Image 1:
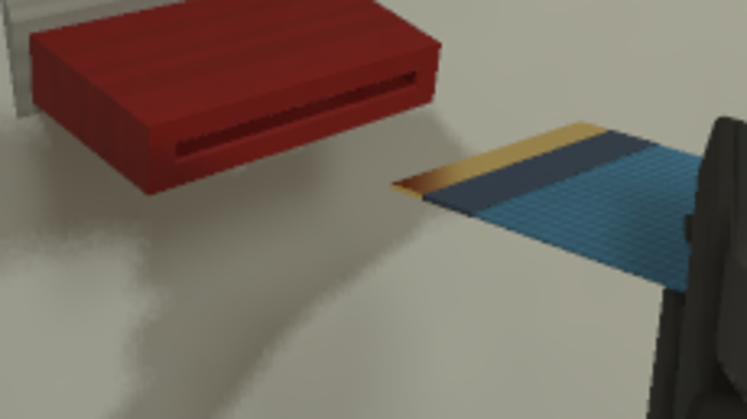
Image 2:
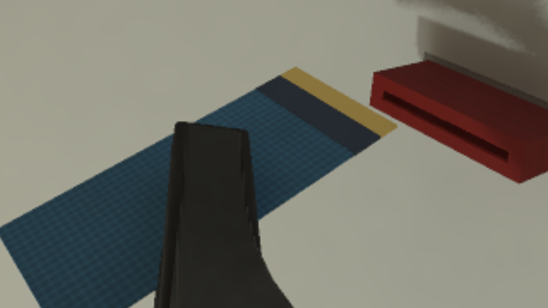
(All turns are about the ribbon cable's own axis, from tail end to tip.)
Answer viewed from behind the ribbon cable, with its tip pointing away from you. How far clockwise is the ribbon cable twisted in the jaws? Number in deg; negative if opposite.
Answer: -5

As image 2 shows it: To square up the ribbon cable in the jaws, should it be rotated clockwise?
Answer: Yes

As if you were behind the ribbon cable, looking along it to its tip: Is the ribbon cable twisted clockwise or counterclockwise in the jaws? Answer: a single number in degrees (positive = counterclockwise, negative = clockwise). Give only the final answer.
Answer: 5

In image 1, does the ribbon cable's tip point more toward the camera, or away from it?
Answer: Away
